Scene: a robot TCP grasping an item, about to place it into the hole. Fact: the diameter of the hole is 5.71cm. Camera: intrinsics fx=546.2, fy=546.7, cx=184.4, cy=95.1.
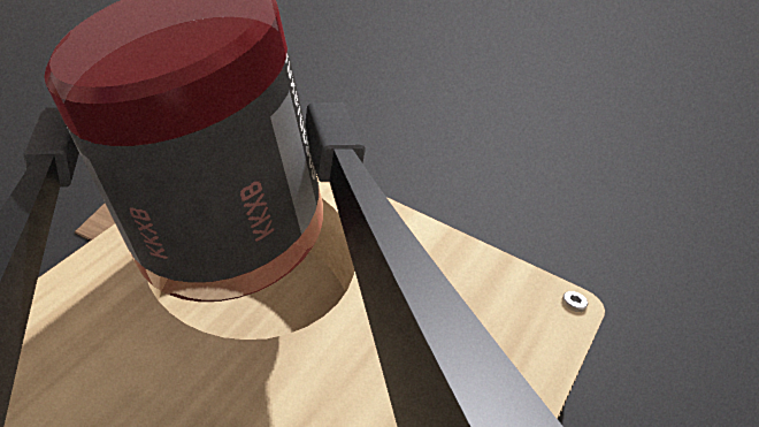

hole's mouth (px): x=246, y=245
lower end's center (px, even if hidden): x=226, y=223
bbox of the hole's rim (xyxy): [143, 176, 355, 339]
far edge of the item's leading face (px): x=222, y=167
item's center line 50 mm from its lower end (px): x=164, y=49
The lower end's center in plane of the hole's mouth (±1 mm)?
no
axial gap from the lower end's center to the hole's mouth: 15.4 mm
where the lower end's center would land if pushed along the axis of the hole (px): x=230, y=266
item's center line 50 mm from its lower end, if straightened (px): x=207, y=42
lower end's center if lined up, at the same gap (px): x=243, y=202
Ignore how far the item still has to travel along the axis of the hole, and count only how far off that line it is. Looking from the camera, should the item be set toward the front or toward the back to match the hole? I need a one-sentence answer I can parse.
It should be set toward the back.
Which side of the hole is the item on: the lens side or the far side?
the lens side
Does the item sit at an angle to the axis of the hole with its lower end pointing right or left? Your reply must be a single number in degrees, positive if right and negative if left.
10
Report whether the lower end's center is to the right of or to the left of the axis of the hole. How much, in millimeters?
left, 4.7 mm
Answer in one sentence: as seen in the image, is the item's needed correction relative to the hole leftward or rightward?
Its needed correction is rightward.
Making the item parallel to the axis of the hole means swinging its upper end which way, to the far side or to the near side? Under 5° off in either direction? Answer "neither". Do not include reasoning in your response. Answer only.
neither
